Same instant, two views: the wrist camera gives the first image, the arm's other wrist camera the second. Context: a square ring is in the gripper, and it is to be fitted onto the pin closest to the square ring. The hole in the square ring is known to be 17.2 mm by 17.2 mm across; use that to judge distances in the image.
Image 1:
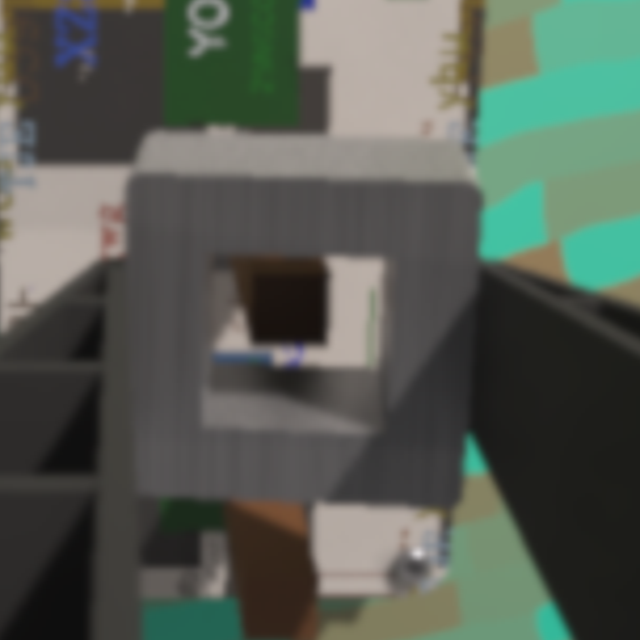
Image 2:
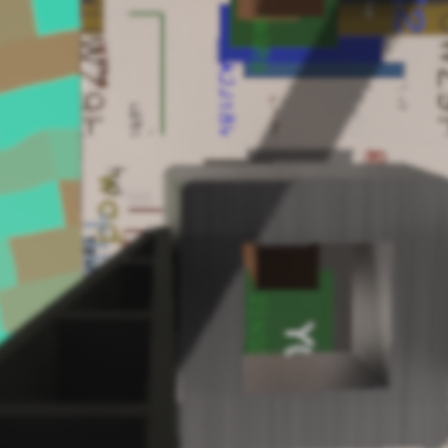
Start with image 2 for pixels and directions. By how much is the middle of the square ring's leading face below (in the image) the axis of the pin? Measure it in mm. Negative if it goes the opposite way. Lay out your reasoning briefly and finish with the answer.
Leading end at [286, 287], pin at [288, 259]
Gap along the axis ≈ 2.0 mm
Pushed straight on, it lands at [285, 284]
Its miss has a component of 25.5 px down in the image
Scale that way ≈ 7.64 px/mm
Offset = 25.5 / 7.64 = 3.3 mm
Final answer: 3.3

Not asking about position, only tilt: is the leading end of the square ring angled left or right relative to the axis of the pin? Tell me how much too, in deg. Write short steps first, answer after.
Leading end at [286, 287]
10 mm back along its center line: [304, 304]
If it were straight, that would be at [295, 305]
The difference has a component of 9.3 px right
At about 8.37 px/mm, that's 9.3 / 8.37 = 1.1 mm
Its tail end leans asin(1.1 / 10) = 6° that way, so its leading end points left
Final answer: Left, 6 deg
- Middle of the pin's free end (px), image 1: [290, 310]
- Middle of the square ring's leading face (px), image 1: [296, 286]
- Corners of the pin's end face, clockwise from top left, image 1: [252, 273], [331, 273], [328, 347], [250, 347]
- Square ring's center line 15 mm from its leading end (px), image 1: [296, 337]
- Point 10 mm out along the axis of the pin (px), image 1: [301, 344]
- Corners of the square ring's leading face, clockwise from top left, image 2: [162, 164], [412, 161], [406, 405], [162, 413]
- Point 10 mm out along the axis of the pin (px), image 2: [296, 274]
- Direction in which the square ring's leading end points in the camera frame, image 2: [-0.11, -0.13, 0.99]
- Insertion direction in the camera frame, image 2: [0.00, -0.14, 0.99]
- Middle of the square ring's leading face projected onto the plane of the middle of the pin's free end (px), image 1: [294, 280]
